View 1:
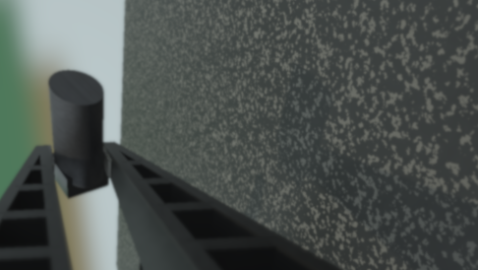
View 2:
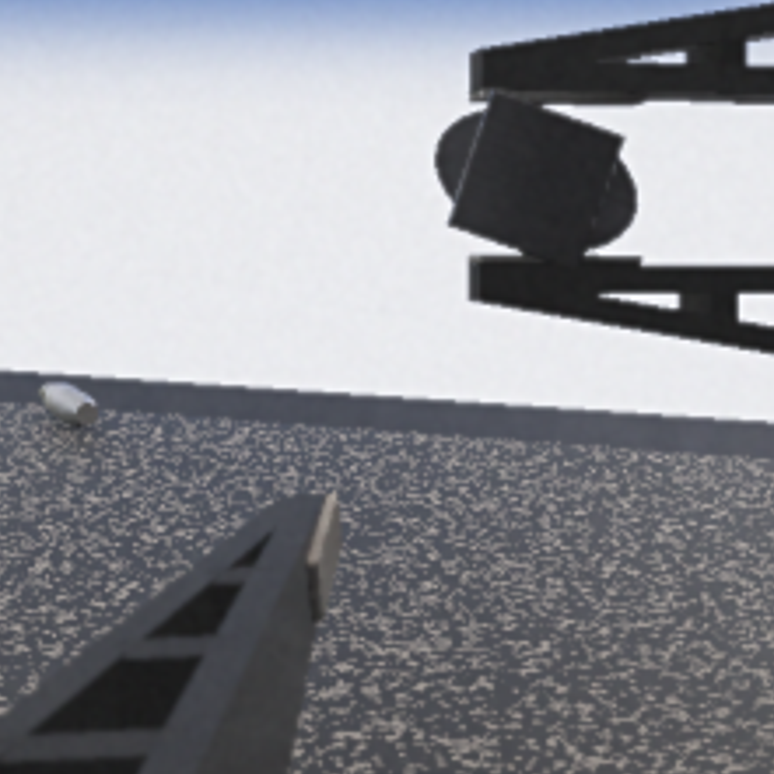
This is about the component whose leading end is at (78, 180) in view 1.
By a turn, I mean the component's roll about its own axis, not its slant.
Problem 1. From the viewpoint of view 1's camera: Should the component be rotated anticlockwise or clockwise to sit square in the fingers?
Clockwise
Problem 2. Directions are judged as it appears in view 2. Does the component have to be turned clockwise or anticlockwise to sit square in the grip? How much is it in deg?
Anticlockwise, 19°
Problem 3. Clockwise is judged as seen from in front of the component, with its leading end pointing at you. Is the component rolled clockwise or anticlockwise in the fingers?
Clockwise
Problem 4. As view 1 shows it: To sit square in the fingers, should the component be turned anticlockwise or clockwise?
Clockwise
